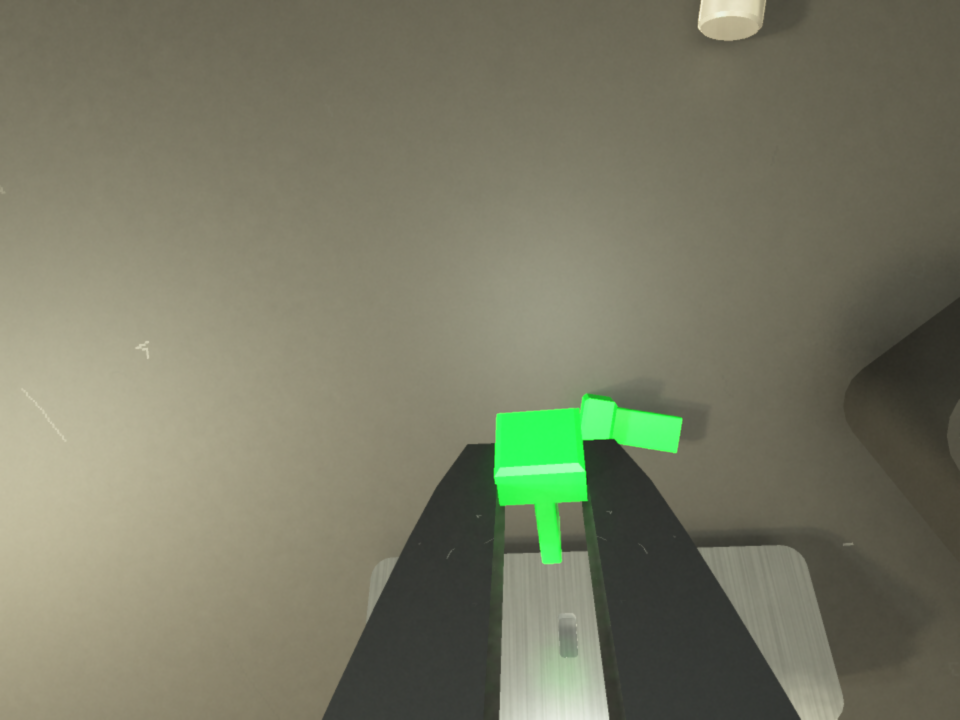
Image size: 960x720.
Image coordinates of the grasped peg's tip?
(551, 540)
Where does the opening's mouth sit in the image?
(567, 635)
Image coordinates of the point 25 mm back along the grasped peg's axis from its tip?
(539, 450)
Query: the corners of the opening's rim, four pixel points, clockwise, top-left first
(557, 613), (575, 613), (578, 657), (559, 657)
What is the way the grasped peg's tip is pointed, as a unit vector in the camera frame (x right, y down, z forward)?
[0.14, 0.77, 0.63]
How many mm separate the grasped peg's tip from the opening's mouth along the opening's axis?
Hard to tell when looking along the axis: probably 64 to 85 mm. A side view would help.
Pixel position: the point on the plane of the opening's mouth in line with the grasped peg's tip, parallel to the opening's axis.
(560, 633)
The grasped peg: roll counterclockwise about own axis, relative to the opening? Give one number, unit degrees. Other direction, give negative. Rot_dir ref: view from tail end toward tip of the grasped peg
0
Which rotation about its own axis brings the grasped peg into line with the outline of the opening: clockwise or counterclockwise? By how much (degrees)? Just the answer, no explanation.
0 deg
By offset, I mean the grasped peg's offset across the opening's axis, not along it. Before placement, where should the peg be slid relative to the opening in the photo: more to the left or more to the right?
It should be slid more to the right.
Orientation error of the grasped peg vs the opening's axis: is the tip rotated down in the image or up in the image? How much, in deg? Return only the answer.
Down, 15 deg
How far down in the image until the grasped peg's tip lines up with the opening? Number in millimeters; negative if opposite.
+1
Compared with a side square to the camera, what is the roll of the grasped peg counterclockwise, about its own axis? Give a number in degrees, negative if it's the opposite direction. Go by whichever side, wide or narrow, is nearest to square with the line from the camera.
-4
